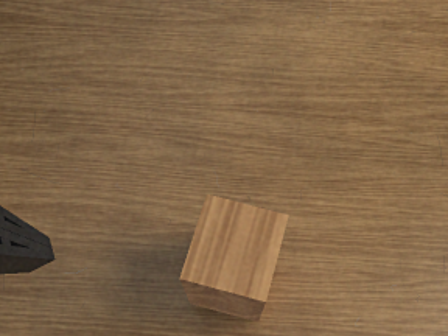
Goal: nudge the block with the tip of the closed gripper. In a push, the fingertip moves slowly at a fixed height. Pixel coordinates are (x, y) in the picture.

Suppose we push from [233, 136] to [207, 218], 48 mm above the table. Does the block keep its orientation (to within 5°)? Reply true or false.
false
